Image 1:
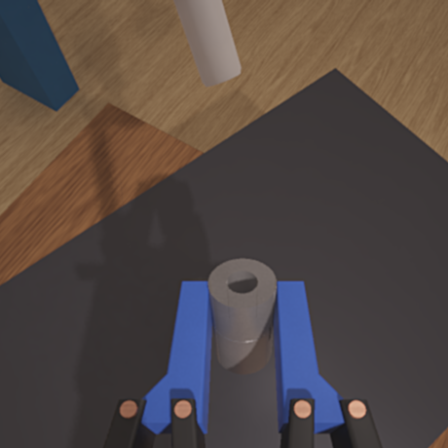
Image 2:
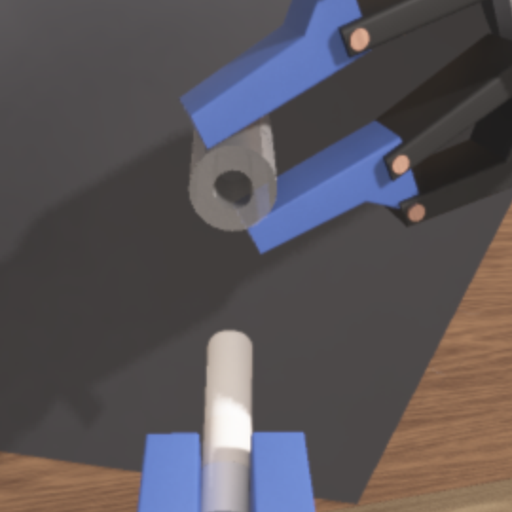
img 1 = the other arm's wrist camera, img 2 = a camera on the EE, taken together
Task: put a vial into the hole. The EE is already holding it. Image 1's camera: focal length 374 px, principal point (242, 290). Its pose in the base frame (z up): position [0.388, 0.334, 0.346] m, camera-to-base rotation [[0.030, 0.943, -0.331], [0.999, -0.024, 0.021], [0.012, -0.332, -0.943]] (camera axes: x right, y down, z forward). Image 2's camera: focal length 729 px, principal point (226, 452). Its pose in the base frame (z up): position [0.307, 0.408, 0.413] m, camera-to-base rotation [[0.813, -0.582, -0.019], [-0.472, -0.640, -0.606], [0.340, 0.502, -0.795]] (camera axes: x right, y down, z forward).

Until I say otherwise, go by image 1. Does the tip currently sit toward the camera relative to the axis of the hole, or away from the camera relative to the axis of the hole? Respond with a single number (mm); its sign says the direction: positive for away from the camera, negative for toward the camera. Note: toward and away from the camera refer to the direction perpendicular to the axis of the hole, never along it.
2.6
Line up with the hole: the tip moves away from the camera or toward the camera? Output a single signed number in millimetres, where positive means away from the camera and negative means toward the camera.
-2.6
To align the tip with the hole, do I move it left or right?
Right
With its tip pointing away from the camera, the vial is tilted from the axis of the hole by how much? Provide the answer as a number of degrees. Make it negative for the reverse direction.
-12
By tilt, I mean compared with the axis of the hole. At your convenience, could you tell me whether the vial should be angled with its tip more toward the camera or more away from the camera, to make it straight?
Away
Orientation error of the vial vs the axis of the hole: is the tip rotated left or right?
Right
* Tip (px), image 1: (223, 79)
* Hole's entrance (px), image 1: (242, 281)
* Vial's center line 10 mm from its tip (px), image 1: (206, 26)
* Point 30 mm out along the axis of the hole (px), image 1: (240, 206)
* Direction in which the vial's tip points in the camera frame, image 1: [0.32, 0.76, 0.56]
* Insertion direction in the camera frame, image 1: [0.01, 0.68, 0.74]
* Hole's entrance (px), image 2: (233, 190)
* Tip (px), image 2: (230, 342)
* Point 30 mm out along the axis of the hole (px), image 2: (233, 247)
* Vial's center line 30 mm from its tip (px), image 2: (225, 477)
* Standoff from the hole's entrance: 61.2 mm
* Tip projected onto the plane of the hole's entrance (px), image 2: (229, 204)
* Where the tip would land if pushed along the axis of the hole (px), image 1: (232, 276)
